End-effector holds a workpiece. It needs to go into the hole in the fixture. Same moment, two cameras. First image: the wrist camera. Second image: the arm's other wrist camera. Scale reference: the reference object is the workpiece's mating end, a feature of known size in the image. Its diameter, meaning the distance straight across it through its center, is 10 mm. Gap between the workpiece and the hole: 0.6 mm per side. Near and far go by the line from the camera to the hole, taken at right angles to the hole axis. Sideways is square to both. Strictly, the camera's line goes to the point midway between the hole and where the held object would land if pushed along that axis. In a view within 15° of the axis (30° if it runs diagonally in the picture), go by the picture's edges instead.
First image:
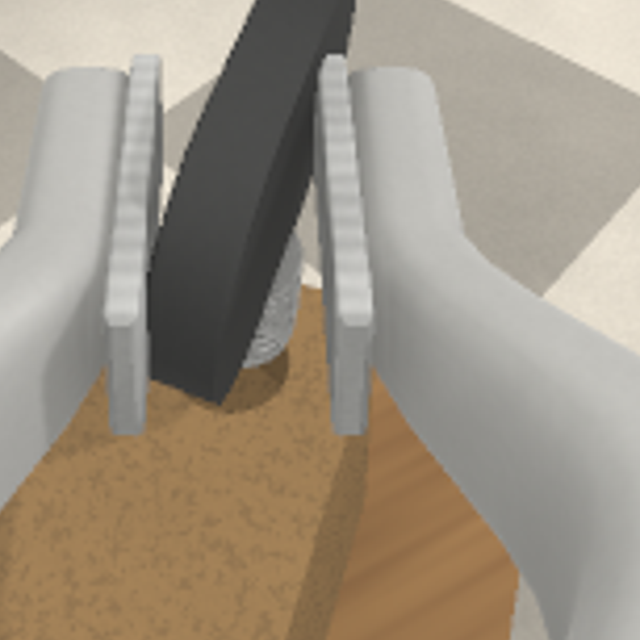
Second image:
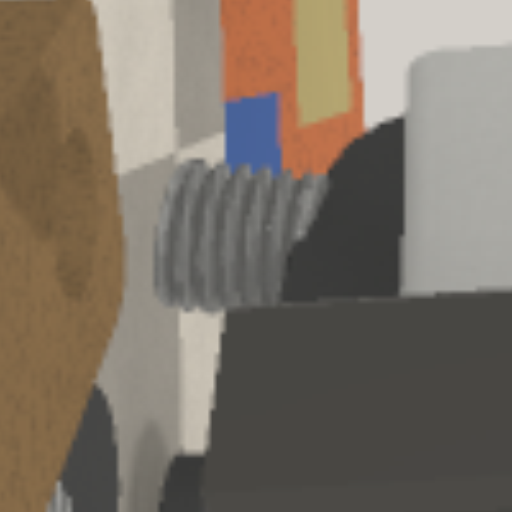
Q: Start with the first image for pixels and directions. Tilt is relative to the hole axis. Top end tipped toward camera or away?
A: toward
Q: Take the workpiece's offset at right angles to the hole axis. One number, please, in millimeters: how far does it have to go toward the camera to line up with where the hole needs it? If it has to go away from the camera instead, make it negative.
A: -1.3 mm
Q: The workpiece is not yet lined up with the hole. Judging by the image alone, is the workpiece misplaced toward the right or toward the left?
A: Toward the right
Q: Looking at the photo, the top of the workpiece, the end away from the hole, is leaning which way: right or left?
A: right
